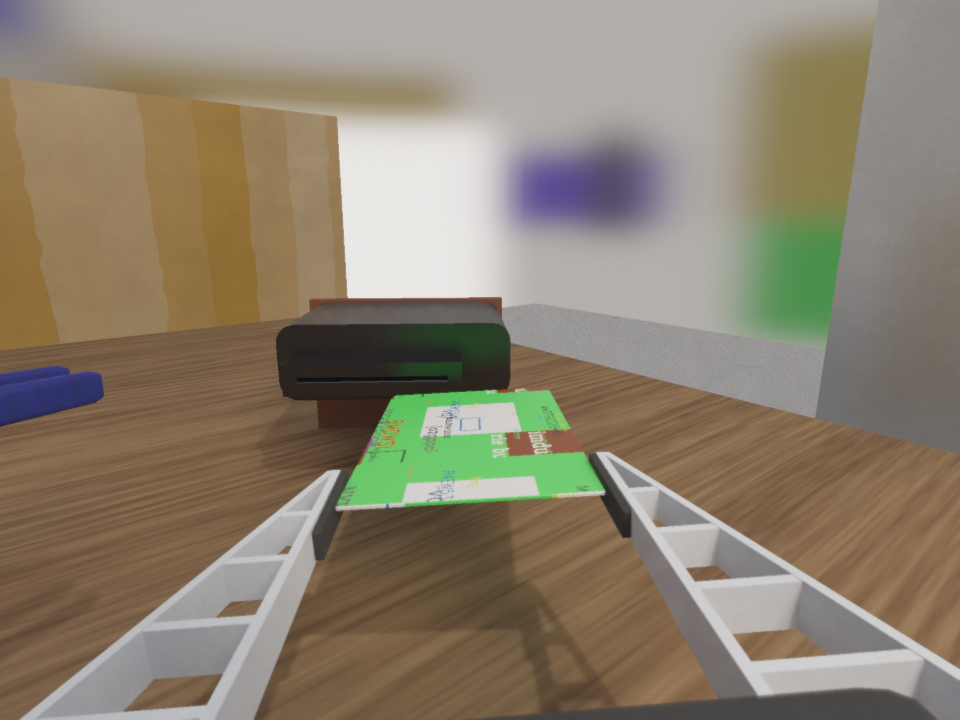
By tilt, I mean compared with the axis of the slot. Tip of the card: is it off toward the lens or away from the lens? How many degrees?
Away from the lens, 2°
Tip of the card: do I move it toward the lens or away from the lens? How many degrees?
Toward the lens, 2°
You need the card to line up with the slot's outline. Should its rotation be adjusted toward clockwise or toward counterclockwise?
It should be adjusted toward clockwise.
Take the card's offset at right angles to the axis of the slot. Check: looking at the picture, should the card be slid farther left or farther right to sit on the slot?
Farther left
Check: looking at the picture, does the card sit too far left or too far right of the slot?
Too far right
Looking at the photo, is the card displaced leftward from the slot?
No
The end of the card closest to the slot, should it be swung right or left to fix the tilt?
It should be swung left.
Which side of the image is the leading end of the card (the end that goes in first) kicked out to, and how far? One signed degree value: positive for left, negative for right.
-2°
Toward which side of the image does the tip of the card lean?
Right
